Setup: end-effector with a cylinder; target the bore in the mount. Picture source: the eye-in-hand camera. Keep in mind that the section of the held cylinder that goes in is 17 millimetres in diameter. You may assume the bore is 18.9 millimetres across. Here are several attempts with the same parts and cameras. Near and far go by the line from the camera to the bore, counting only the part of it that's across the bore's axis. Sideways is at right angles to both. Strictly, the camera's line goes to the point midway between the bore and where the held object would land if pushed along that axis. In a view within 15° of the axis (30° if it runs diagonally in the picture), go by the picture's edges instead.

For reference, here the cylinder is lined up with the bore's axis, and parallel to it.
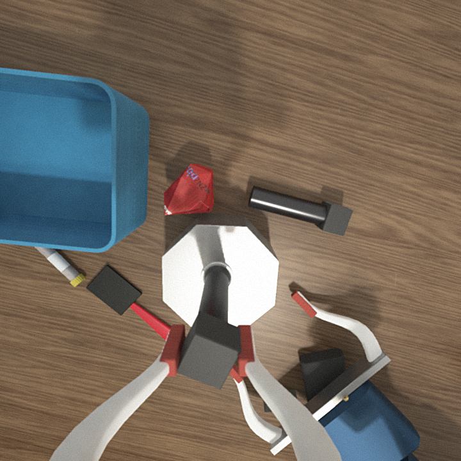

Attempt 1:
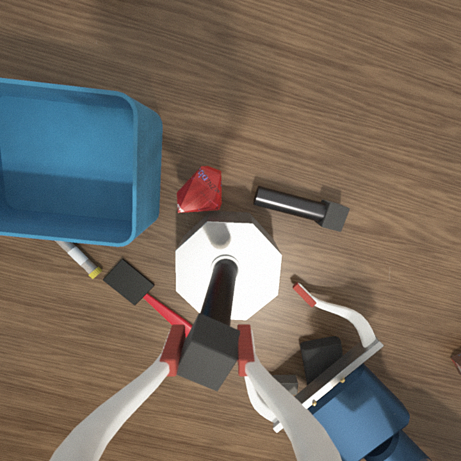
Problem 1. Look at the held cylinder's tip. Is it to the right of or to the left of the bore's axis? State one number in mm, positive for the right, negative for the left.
-0.9
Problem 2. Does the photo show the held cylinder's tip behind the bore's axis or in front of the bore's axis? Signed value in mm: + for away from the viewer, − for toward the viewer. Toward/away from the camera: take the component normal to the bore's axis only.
-8.8
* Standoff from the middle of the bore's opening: 27.1 mm

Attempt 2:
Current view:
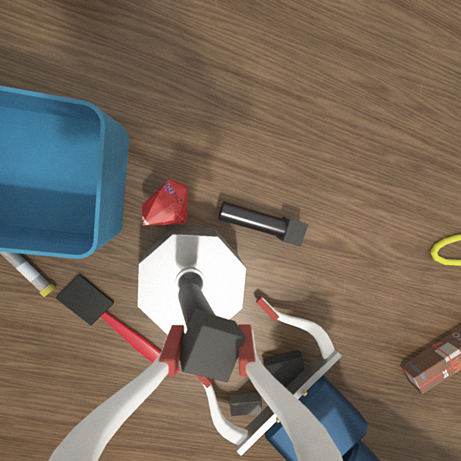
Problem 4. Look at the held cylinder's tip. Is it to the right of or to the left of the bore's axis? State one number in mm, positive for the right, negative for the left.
-0.1
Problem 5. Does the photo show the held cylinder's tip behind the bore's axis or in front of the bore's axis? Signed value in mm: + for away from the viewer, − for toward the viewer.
-2.0
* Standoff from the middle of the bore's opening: 25.9 mm

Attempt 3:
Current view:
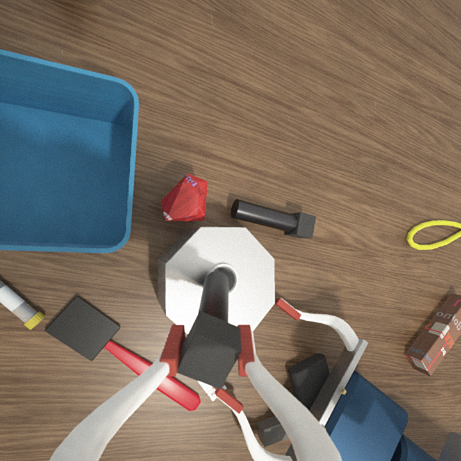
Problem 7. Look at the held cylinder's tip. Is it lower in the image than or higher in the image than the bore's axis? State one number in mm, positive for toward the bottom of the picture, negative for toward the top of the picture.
3.2
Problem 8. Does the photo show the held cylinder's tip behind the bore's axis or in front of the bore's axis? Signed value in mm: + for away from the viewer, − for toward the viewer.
-5.3
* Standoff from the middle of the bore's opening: 3.9 mm

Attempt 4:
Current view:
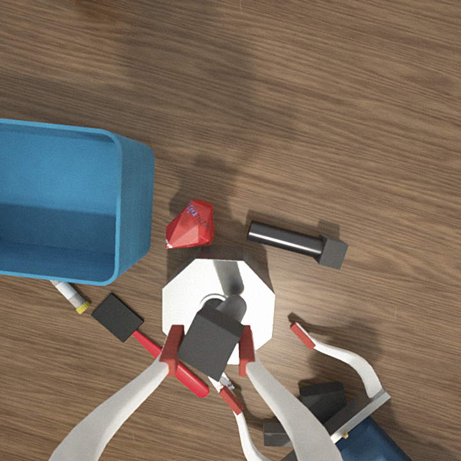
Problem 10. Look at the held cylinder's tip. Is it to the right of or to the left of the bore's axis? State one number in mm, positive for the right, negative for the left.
14.0
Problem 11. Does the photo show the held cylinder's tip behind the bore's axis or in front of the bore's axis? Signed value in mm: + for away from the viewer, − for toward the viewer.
-10.0
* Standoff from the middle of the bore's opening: 10.2 mm

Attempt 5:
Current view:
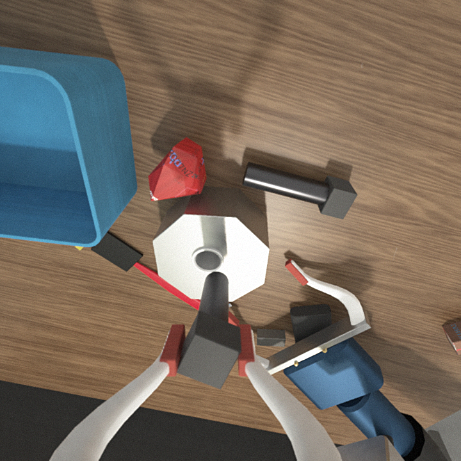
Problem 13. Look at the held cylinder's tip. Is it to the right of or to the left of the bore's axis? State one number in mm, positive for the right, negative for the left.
9.0
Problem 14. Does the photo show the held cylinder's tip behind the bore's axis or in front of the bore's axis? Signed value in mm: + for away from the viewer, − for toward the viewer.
2.6
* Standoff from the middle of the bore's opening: 16.3 mm

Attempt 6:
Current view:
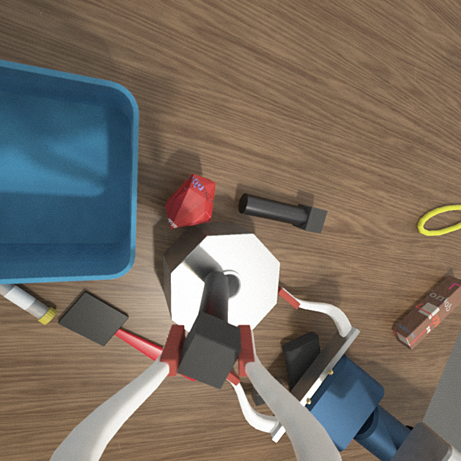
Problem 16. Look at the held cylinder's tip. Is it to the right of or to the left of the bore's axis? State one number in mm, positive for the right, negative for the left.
-4.3
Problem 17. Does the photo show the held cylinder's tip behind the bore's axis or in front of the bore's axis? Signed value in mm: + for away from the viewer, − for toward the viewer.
-10.9
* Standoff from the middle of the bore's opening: 4.0 mm

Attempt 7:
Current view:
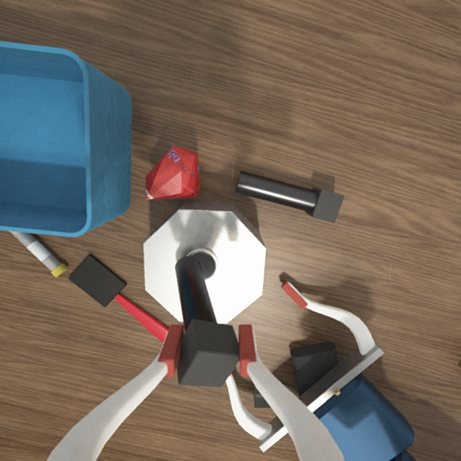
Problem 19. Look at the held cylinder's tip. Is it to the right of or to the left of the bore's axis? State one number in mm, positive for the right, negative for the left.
-8.6
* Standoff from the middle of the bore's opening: 4.4 mm
